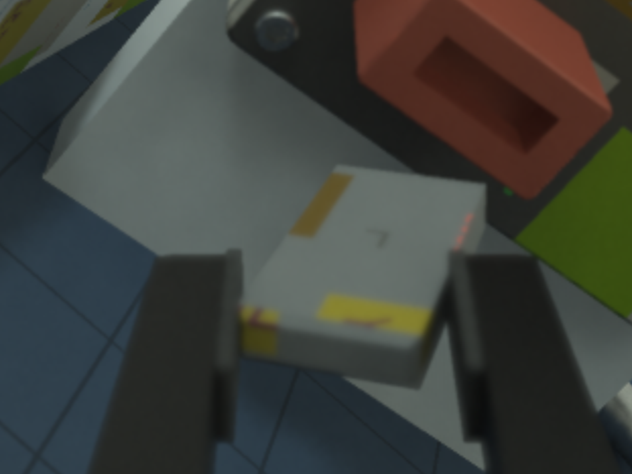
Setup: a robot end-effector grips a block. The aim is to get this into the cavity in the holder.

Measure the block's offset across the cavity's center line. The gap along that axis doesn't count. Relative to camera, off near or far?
Far

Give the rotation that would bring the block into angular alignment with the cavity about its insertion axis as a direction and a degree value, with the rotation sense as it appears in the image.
clockwise 38 deg

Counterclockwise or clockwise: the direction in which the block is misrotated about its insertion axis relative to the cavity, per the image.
counterclockwise

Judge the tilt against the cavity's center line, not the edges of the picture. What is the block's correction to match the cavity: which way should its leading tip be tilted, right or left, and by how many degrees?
Left, 14 degrees

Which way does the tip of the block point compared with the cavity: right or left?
Right

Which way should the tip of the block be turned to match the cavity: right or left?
Left

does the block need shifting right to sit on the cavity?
yes

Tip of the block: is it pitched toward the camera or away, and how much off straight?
Away, 12°

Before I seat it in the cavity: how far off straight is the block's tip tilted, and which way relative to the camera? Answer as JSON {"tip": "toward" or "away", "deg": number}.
{"tip": "away", "deg": 12}
